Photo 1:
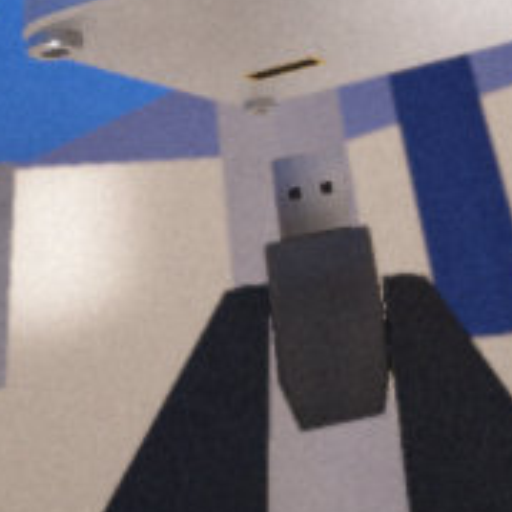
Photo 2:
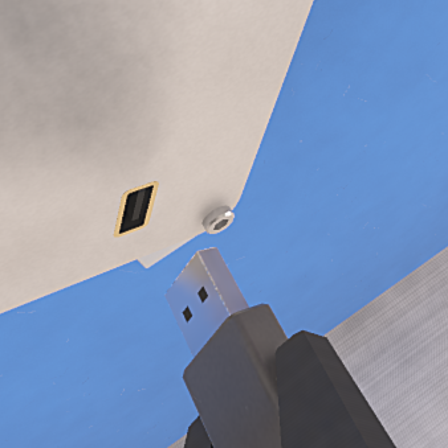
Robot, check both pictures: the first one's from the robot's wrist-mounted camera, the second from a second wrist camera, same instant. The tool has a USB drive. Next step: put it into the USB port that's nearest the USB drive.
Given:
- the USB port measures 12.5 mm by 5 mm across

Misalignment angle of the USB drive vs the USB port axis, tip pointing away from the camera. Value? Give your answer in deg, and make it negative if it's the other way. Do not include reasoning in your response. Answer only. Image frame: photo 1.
-1
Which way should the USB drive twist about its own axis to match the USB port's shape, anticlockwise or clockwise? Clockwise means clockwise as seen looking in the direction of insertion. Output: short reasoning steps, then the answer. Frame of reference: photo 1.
Across its tip, its midline runs from (271, 161) to (340, 148)
Matched to the USB port, that would run from (273, 161) to (338, 147)
So it's rolled about 19° clockwise
Answer: Anticlockwise
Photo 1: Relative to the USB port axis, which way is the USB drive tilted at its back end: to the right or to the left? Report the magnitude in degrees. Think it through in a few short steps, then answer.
Tip at (305, 155)
30 mm back along its center line: (335, 369)
If it were straight, that would be at (338, 369)
The difference has a component of 2.6 px to the left
At about 6.7 px/mm, that's 2.6 / 6.7 = 0.4 mm
Its back end leans asin(0.4 / 30) = 1° that way, so its tip points to the right
Answer: Left, 1°
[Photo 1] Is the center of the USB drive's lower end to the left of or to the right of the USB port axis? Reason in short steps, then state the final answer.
Tip at (305, 155), USB port at (283, 69)
Gap along the axis ≈ 14.1 mm
Pushed straight in, it lands at (293, 72)
Its miss has a component of 9.1 px to the right
Scale that way ≈ 5.59 px/mm
Offset = 9.1 / 5.59 = 1.6 mm
Answer: Right
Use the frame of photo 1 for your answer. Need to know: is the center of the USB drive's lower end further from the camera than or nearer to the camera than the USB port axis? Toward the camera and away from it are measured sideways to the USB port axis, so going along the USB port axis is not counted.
Further
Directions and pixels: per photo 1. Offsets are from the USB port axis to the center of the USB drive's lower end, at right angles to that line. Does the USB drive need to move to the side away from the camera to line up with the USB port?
No
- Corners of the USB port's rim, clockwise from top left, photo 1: (245, 75), (311, 57), (321, 62), (257, 79)
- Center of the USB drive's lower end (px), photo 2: (189, 270)
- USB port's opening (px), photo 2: (135, 209)
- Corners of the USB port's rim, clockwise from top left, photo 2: (127, 193), (154, 184), (143, 224), (118, 234)
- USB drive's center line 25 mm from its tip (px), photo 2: (266, 421)
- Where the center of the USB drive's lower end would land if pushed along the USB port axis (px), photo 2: (156, 201)
